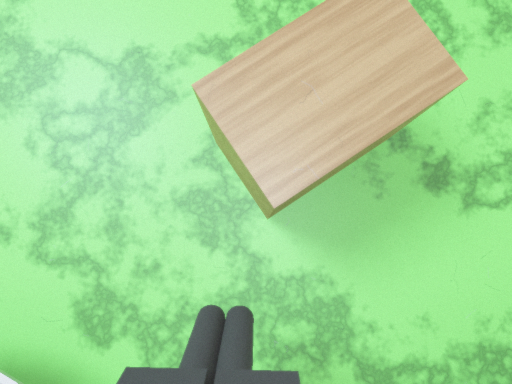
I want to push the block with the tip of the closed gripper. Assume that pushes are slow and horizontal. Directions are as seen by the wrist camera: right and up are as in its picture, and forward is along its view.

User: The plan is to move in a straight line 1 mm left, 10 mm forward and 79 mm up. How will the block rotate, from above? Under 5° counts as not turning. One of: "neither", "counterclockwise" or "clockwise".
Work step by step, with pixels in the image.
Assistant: The push goes from (225, 336) to (224, 111).
In the image, it goes mostly up.
The center of mass is at (312, 118). Projected to the push's height, it's at (321, 98).
The push's line passes left of the center of mass.
Pushing up, left of the center of mass, turns it clockwise.
Answer: clockwise
